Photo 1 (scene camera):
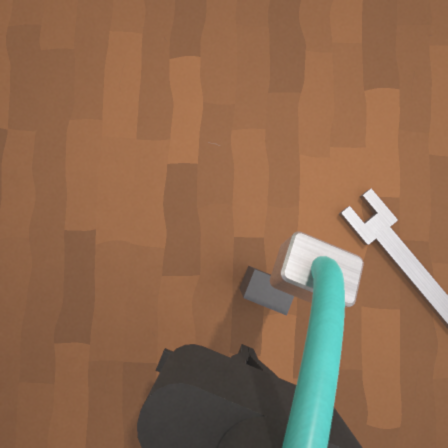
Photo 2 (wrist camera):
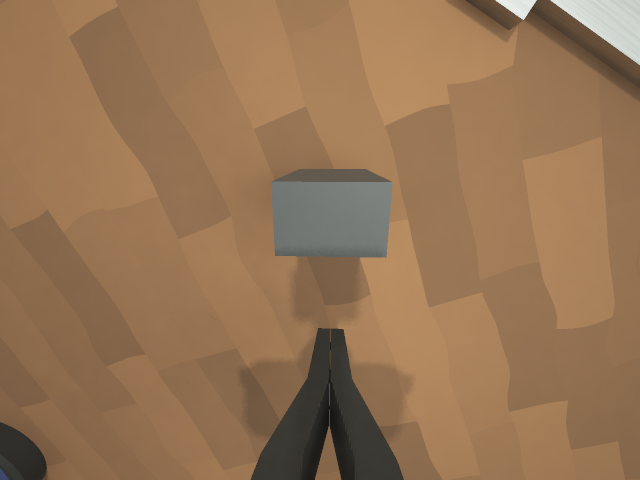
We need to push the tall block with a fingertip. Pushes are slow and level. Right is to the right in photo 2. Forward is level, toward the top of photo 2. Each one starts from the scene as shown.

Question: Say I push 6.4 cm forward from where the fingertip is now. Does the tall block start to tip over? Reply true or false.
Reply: true

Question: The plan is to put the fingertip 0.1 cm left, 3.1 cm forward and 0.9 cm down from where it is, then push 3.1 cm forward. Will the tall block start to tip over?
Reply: Yes

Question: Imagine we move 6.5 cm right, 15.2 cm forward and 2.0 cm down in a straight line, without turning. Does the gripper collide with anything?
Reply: Yes

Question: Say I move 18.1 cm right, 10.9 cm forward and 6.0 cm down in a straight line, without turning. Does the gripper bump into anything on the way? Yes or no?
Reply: Yes
